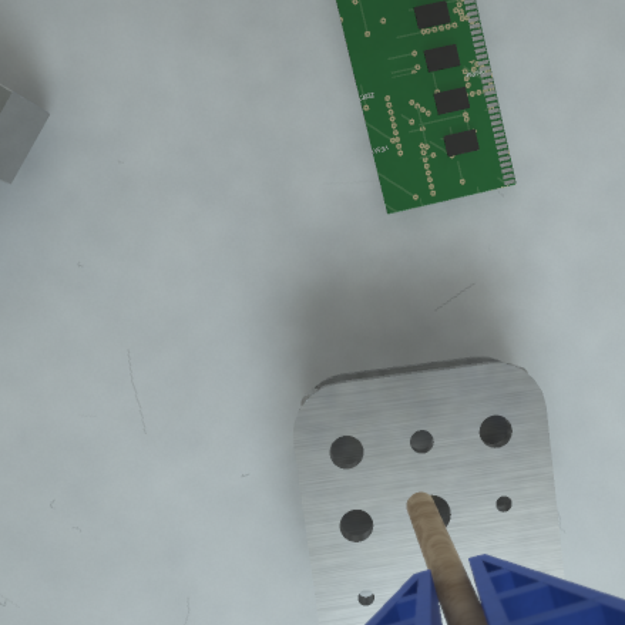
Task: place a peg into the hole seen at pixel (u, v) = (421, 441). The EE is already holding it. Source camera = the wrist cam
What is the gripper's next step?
Tilt the peg's tail end 5° left and 7° toward the top of the picture, pivoting on its tip. Shift the peg 3.5 mm right and 8.7 mm toward the top of the picture. Then slide it straight in.
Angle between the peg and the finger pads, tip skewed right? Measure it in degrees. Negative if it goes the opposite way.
-5
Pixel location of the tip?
(420, 505)
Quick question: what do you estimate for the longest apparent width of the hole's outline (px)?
24 px
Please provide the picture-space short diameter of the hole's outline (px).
23 px
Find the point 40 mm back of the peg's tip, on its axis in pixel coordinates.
(456, 594)
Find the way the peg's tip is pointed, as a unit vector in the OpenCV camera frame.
[-0.17, -0.19, 0.97]
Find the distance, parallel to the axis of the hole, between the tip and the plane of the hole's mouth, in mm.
Unclear when looking along the axis: roughly 17 to 37 mm. A look from the side would settle it.
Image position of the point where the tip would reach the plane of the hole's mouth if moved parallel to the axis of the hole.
(410, 470)
